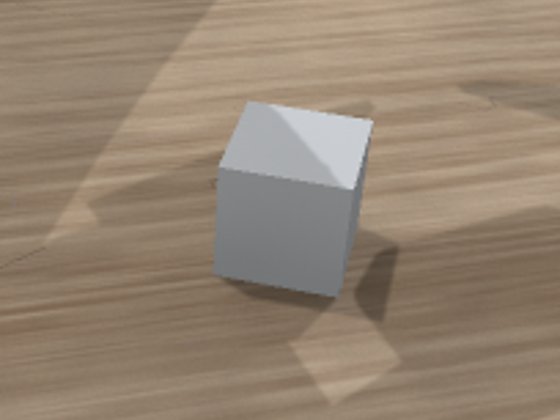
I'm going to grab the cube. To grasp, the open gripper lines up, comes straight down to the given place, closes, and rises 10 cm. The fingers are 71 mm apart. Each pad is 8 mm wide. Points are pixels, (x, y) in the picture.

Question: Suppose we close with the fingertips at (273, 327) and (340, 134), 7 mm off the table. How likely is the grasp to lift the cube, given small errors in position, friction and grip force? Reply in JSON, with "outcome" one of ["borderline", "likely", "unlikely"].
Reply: {"outcome": "likely"}
